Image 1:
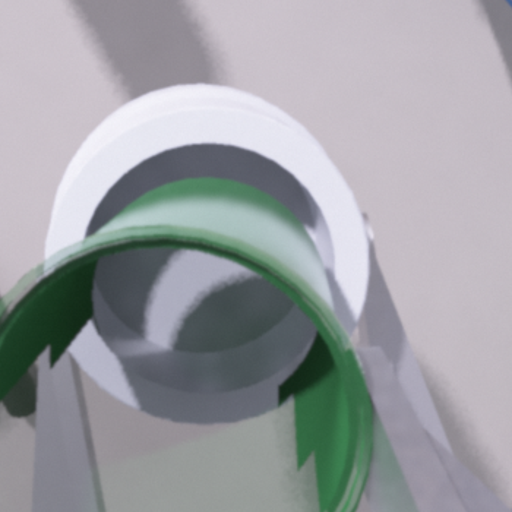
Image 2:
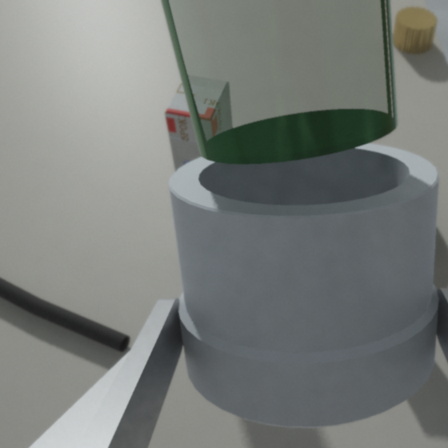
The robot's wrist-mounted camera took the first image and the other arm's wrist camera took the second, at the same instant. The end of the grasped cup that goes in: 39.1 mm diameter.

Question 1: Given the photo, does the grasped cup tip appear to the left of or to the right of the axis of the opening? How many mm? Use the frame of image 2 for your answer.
left, 1 mm

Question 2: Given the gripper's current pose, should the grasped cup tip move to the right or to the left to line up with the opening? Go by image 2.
right

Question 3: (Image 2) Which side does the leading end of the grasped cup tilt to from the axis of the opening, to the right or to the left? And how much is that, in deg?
right, 7°

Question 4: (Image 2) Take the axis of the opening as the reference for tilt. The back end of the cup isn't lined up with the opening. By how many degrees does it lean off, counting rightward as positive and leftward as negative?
-7°

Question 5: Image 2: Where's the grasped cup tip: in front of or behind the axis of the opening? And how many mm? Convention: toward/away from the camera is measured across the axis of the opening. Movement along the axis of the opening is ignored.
in front, 3 mm
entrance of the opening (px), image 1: (207, 271)
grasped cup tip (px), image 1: (207, 297)
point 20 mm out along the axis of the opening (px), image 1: (213, 298)
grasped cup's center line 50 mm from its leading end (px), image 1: (175, 393)
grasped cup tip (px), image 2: (298, 135)
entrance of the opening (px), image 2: (304, 171)
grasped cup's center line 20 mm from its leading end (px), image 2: (281, 26)
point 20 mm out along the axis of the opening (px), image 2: (300, 69)
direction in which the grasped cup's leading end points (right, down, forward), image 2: [0.14, 0.89, 0.43]
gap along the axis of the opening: 8 mm
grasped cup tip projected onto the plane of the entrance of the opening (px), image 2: (300, 174)
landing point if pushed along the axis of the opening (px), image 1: (205, 287)

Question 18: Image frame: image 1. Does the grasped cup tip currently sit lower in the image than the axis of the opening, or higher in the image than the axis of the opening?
lower

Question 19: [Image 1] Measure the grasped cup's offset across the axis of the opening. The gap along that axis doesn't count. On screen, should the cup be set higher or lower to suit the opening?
higher

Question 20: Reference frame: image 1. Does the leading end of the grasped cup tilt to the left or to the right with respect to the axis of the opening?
right

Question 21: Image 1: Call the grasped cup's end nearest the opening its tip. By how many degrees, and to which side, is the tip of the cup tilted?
7° to the right
